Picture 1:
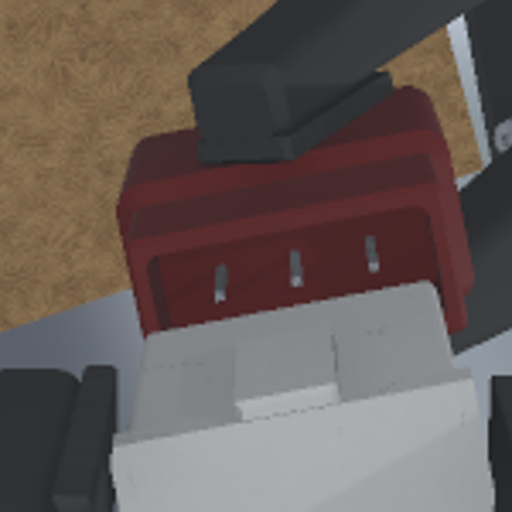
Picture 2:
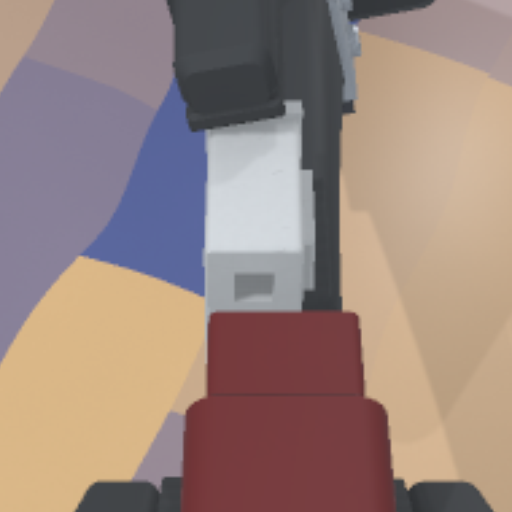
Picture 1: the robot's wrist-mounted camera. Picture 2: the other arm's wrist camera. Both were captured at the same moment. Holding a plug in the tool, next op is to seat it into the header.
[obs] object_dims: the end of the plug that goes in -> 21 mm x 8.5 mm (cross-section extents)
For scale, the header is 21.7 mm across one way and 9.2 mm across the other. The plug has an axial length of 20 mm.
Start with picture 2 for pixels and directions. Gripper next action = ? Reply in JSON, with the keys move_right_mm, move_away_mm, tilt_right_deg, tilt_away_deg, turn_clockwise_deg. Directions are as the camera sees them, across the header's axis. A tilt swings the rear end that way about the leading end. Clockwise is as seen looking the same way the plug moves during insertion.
{"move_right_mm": 2.3, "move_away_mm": -0.3, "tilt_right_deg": 0, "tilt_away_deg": 0, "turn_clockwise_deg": 0}
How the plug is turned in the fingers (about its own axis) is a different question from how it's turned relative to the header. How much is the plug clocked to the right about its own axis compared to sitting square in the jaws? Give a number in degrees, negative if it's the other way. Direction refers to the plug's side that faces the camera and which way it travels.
13
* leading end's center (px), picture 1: (299, 362)
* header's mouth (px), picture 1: (296, 288)
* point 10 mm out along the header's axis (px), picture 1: (298, 334)
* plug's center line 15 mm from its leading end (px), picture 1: (302, 449)
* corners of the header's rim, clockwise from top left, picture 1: (143, 257), (426, 202), (449, 318), (168, 371)
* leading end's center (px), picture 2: (253, 336)
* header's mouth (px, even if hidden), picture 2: (281, 412)
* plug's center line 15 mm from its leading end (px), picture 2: (253, 224)
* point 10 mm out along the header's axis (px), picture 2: (279, 326)
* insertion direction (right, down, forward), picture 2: [0.01, 0.62, -0.79]
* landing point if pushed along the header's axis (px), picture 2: (253, 415)
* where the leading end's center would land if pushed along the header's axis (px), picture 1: (297, 318)
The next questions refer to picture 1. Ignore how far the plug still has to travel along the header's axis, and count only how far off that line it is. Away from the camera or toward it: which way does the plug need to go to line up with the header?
toward
